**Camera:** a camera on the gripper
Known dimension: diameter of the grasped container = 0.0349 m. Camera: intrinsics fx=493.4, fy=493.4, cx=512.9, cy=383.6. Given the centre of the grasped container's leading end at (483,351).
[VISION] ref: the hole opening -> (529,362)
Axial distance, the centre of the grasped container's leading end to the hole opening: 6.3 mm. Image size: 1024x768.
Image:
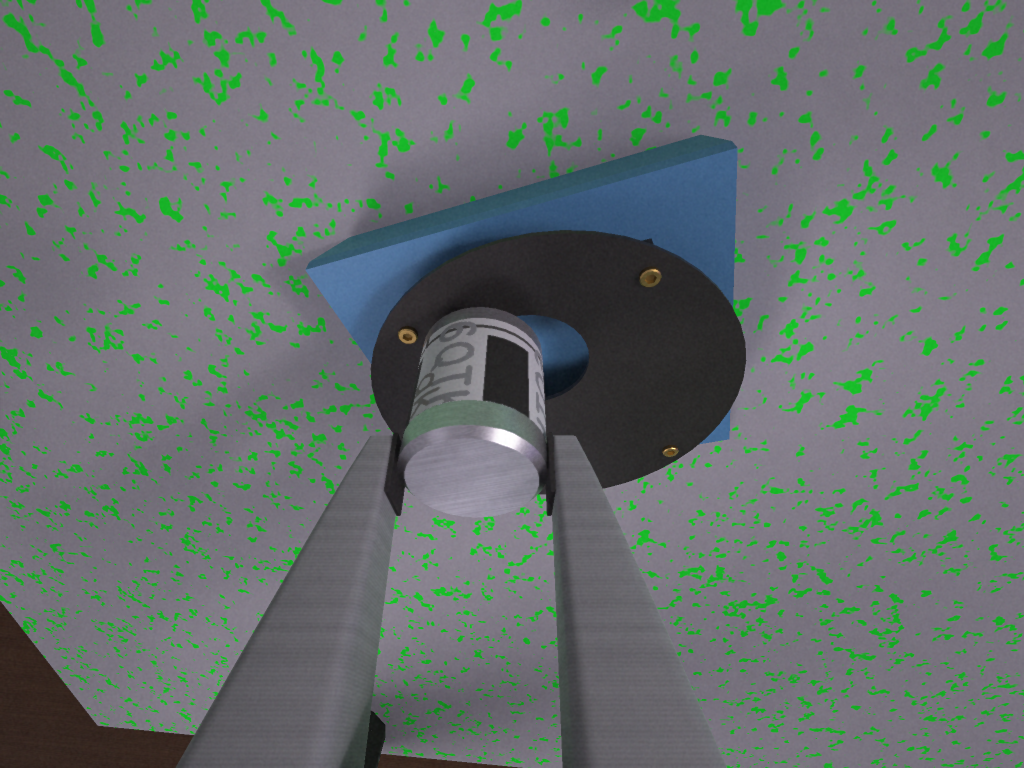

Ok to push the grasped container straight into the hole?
No. Swing the grasped container's rear end 2 deg away from the camera, pivoting on its leading end. Shift the grasped container 14.2 mm right and 10.1 mm away from the camera. Then guide it straight in.

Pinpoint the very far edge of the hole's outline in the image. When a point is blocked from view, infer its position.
(526,402)

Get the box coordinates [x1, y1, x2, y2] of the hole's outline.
[469, 315, 589, 402]

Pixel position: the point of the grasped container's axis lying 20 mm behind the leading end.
(479,399)

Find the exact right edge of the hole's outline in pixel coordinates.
(588,363)

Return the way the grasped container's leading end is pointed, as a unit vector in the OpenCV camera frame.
[0.01, -0.69, 0.72]

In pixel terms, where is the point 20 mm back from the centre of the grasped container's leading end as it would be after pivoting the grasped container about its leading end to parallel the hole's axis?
(480,401)

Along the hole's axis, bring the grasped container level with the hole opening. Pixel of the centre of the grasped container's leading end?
(484,337)

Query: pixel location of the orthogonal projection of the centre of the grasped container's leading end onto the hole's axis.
(529,376)
